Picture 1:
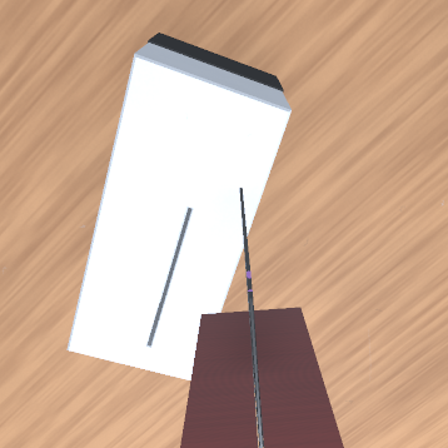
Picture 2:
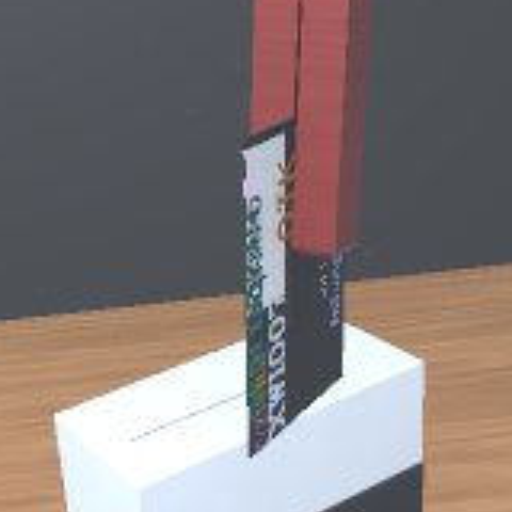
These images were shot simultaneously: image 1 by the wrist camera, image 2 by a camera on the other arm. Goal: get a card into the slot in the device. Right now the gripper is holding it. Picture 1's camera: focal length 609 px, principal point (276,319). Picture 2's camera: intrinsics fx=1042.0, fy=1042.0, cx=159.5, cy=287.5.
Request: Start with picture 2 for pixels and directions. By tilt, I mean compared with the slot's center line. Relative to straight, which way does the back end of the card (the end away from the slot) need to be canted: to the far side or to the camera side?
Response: Camera side

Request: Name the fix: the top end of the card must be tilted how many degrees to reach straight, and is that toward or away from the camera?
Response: 2 degrees toward the camera

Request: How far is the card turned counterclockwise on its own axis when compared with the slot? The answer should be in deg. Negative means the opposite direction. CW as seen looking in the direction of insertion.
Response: 22
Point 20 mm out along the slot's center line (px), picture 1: (162,308)
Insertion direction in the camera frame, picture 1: [-0.07, -0.48, 0.87]
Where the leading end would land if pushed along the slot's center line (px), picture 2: (298,422)
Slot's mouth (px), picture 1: (168,281)
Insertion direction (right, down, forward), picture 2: [0.08, 0.91, 0.41]
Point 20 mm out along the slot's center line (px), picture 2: (205,346)

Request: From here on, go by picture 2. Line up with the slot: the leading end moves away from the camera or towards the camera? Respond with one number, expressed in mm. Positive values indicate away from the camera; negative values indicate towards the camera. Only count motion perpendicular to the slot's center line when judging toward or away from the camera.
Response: 11

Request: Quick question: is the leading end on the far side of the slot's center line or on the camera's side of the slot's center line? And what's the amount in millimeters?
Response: Camera's side, 11 mm
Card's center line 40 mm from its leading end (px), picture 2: (298,283)
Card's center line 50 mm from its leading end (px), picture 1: (252,335)

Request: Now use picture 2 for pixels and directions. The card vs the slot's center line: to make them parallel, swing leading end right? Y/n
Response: Yes

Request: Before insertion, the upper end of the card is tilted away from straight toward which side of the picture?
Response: Right
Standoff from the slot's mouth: 2 mm
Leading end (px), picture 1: (246,267)
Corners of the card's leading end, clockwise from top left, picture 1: (239,191), (242,191), (252,334), (250,334)

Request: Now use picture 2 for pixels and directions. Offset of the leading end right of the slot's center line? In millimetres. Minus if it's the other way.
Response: 25

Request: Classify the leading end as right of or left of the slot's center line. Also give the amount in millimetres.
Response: Right, 25 mm
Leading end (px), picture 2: (298,414)
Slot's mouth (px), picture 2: (210,406)
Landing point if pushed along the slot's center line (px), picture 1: (246,264)
